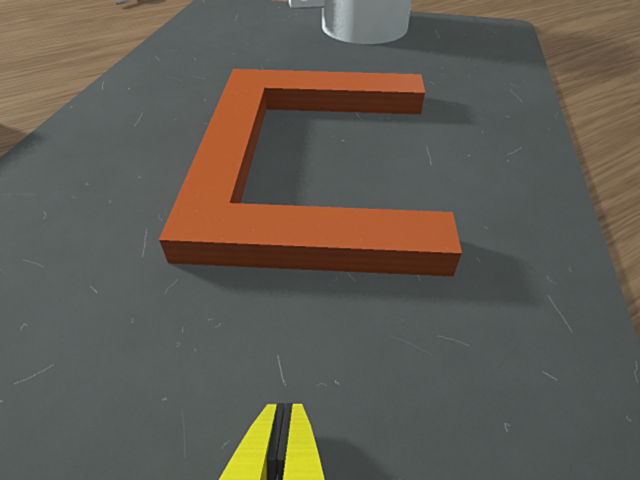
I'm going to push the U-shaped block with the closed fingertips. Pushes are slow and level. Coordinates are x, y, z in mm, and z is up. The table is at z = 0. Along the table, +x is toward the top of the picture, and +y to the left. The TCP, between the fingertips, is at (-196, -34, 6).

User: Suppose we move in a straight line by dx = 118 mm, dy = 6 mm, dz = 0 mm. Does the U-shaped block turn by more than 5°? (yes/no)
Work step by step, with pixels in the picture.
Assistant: The push goes from (285, 411) to (286, 180).
In the picture, it goes mostly up.
The center of mass is at (291, 149).
The push's line passes through the center of mass.
Pushing up, through the center of mass, slides it with almost no turn.
Answer: no
